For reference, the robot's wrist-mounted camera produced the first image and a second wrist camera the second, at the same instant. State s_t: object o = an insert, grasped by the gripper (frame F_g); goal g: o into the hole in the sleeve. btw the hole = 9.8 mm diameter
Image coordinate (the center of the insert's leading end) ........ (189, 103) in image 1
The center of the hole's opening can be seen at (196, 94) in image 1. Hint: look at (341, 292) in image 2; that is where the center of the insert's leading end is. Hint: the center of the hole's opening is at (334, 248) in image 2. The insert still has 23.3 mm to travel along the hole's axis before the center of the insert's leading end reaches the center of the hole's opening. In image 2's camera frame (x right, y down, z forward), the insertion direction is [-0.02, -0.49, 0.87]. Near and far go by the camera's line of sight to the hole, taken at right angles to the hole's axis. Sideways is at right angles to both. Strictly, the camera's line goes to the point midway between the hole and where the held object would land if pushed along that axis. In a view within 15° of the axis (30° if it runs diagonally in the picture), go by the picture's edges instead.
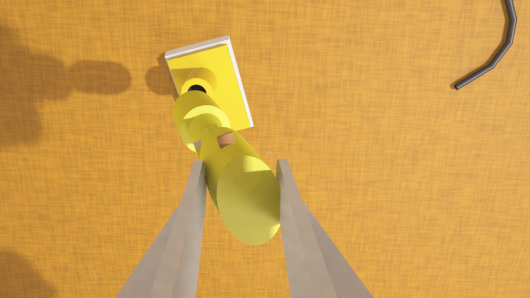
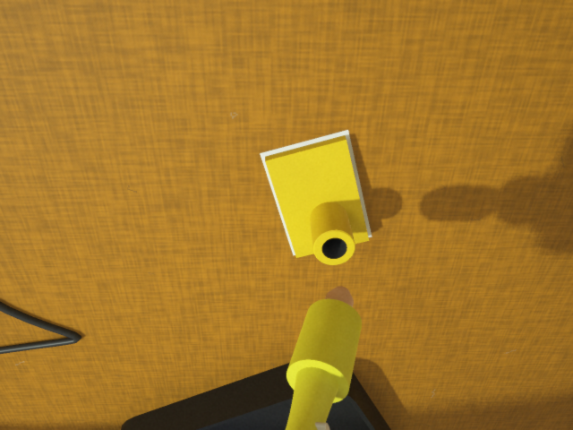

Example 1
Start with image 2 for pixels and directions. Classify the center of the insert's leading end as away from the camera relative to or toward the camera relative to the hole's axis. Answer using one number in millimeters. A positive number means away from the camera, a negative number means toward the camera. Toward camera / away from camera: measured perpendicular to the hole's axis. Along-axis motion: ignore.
2.5

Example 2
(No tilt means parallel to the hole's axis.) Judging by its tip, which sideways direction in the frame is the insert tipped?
Right

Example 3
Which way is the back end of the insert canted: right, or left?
It's canted left.

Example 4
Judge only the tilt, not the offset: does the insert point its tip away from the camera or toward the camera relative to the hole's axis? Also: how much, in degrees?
0°

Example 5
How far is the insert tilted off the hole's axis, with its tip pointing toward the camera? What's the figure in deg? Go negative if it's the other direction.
0
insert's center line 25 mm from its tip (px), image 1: (199, 119)
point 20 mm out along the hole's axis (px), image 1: (191, 106)
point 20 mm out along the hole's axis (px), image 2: (340, 280)
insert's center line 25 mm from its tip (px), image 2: (326, 347)
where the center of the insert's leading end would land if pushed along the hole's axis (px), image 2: (334, 254)
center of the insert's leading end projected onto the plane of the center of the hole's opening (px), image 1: (196, 89)
